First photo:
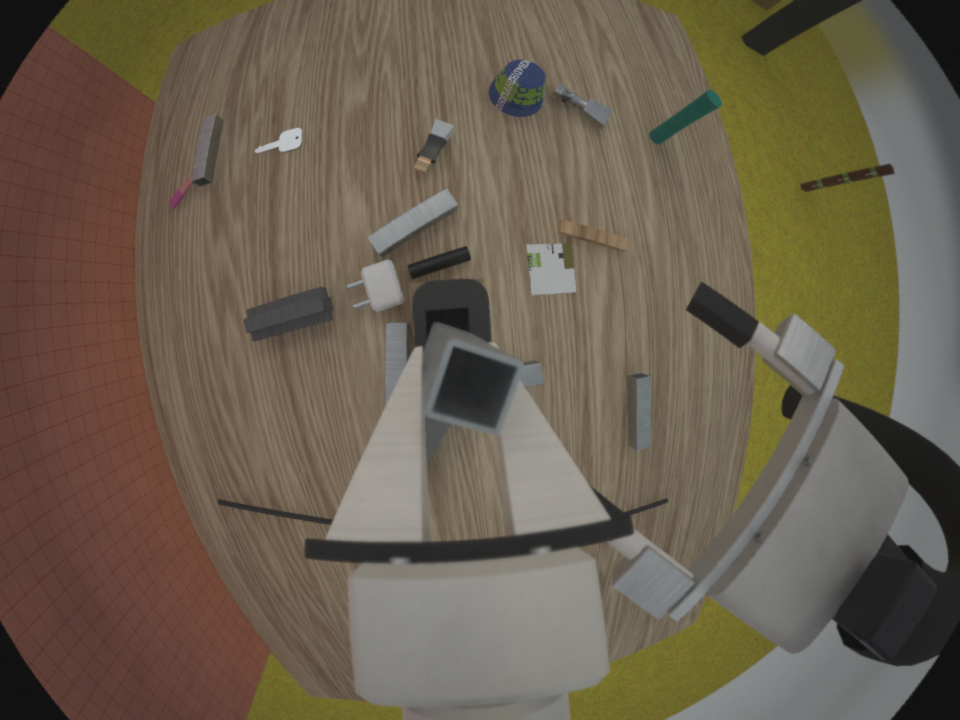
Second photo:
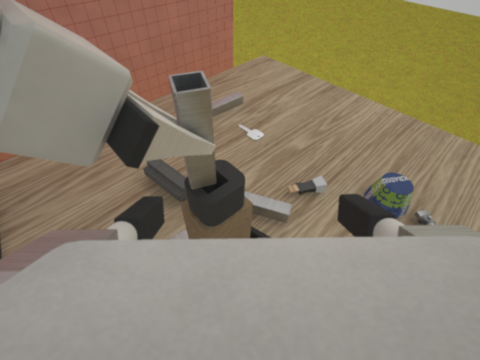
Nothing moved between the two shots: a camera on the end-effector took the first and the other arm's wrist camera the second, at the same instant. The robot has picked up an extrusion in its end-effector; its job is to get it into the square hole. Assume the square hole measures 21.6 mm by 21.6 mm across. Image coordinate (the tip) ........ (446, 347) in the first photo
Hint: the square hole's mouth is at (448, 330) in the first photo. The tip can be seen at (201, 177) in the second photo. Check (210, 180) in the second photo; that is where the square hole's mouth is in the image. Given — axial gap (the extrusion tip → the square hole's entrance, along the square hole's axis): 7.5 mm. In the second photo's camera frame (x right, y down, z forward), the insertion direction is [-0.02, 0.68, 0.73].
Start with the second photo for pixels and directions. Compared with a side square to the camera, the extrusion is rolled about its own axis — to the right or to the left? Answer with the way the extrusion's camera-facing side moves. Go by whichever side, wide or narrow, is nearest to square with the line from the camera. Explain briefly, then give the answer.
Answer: Across its tip, its midline runs from (188, 180) to (213, 174)
Square to the camera, that would run from (188, 178) to (213, 175)
So it's rolled about 8° to the right
Final answer: Right
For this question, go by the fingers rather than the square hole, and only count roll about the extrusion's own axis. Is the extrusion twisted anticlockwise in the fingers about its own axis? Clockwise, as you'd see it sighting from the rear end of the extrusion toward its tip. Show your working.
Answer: Across its tip, its midline runs from (188, 180) to (213, 174)
Square in the fingers, that would run from (190, 183) to (211, 171)
So it's rolled about 22° clockwise
Final answer: No
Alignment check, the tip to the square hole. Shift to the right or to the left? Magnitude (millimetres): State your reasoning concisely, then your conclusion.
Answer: Tip at (201, 177), square hole at (210, 180)
Gap along the axis ≈ 7.5 mm
Pushed straight in, it lands at (202, 183)
Its miss has a component of 8.7 px to the left
Scale that way ≈ 1.23 px/mm
Offset = 8.7 / 1.23 = 7.1 mm
Final answer: 7.1 mm right
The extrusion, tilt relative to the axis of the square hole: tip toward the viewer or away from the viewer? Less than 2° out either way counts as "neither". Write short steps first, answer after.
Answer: If it were straight, the extrusion would be seen about 44° from end-on
It's seen about 41° from end-on
Its rear end leans 44 - 41 = 3° toward the viewer, so its tip points away from the viewer
Final answer: Away
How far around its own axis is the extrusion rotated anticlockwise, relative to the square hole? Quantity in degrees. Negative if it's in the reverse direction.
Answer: -23
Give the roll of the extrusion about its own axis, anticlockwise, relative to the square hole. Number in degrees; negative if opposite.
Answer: -23
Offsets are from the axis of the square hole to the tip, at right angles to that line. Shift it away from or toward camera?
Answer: Away
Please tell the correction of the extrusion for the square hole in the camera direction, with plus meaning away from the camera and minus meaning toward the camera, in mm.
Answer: +2.8 mm
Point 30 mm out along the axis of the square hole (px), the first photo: (451, 334)
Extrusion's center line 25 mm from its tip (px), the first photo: (452, 355)
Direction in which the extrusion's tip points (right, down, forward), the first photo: [-0.18, -0.16, 0.97]
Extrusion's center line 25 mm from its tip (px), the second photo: (198, 154)
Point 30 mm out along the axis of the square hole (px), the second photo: (208, 152)
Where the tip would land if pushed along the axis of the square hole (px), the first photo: (446, 345)
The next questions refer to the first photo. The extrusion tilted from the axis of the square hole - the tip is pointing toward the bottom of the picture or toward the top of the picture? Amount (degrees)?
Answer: 1° up
